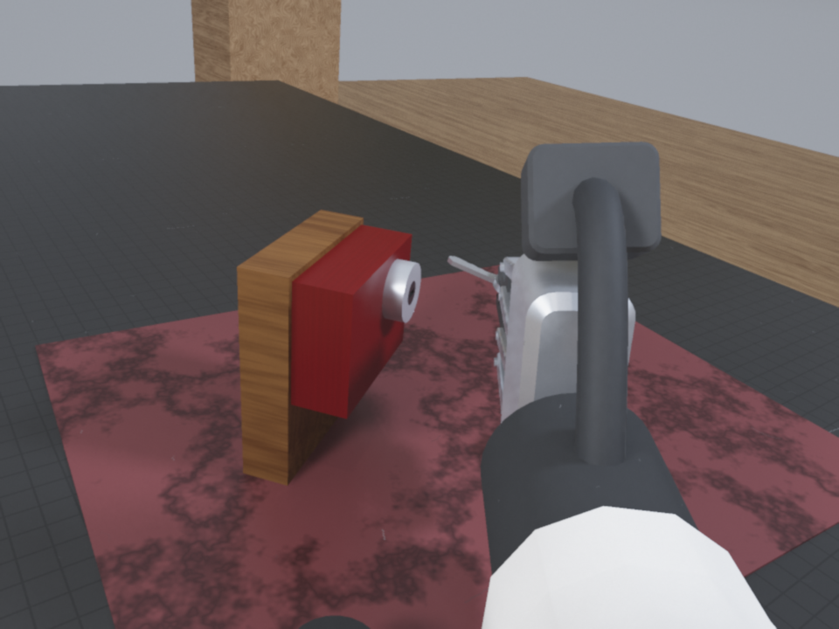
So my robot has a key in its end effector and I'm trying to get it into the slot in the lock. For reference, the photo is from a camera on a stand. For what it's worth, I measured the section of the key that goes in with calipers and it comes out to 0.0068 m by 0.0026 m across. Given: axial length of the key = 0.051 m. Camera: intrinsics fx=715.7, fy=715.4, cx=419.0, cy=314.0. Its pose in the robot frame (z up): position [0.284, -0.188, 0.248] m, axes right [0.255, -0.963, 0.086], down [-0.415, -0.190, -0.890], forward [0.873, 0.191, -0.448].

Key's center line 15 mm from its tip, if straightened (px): (475, 263)
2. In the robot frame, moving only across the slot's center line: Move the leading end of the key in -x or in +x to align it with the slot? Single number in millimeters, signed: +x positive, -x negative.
-28.6
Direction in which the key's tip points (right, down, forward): [-0.91, -0.41, 0.12]
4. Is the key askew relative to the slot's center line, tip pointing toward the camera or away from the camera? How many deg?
5 degrees toward
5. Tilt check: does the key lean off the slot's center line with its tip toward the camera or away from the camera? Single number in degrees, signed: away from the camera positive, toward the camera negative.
-5
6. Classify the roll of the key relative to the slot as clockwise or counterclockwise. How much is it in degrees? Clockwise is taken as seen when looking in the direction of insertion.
Unclear from this view: probably between 11 degrees clockwise and 27 degrees counterclockwise. I'd look again from closer, or from another side.
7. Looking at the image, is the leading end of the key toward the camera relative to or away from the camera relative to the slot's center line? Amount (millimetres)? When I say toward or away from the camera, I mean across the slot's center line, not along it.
21.7 mm away
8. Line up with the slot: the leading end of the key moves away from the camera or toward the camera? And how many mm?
21.7 mm toward
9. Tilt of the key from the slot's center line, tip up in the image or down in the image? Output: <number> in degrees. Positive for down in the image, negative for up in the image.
-12
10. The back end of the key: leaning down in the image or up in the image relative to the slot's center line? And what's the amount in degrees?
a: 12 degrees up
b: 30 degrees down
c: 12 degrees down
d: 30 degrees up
c
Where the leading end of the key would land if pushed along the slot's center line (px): (429, 254)
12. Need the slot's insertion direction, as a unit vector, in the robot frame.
[0.04, 1.00, 0.00]
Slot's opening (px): (411, 293)
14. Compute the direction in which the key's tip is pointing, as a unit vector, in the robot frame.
[0.04, 0.97, 0.23]
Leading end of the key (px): (448, 258)
